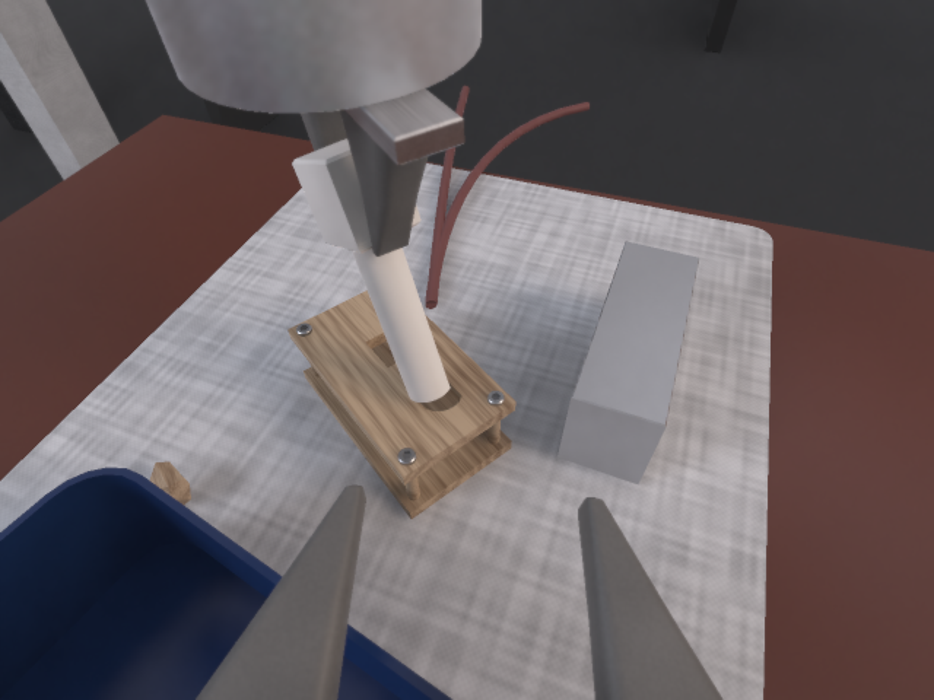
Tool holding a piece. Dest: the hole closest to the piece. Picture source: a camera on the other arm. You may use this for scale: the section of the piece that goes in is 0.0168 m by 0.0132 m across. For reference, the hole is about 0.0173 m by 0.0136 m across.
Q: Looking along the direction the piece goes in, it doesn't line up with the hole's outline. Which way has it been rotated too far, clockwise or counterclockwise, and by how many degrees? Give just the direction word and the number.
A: counterclockwise 5

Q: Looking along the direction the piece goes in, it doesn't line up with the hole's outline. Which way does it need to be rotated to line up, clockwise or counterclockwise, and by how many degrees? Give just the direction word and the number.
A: clockwise 5

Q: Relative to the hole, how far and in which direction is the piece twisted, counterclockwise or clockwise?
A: It's twisted 5° counterclockwise.

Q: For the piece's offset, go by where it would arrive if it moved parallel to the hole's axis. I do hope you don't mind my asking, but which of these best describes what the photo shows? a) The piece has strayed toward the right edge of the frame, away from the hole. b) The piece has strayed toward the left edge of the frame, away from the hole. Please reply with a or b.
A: b

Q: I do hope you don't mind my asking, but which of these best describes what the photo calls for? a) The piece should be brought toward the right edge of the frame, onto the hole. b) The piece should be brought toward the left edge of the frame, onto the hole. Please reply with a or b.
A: a

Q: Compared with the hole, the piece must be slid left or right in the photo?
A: Right

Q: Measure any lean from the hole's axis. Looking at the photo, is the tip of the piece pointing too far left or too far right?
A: It's pointing too far right.

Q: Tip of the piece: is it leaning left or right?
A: Right.

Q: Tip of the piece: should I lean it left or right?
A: Left.

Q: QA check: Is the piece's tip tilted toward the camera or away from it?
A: The tip is tilted 18° toward the camera.

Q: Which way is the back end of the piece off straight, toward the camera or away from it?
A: Away from the camera, by 18°.

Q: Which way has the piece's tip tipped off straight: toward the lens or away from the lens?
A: Toward the lens, by 18°.

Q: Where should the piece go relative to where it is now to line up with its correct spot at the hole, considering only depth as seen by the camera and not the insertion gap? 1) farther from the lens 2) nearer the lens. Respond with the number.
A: 1

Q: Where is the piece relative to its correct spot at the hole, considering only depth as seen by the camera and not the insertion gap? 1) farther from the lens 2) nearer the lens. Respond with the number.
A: 2
